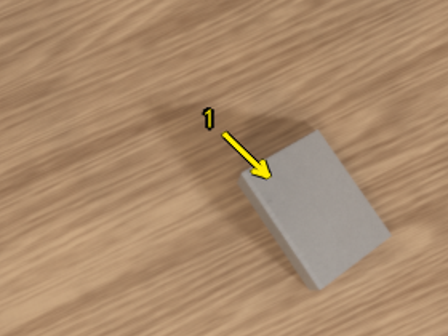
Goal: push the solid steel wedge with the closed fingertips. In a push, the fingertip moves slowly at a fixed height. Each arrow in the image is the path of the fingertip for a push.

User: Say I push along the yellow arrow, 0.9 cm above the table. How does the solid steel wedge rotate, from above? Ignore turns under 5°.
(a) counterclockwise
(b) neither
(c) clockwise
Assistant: b
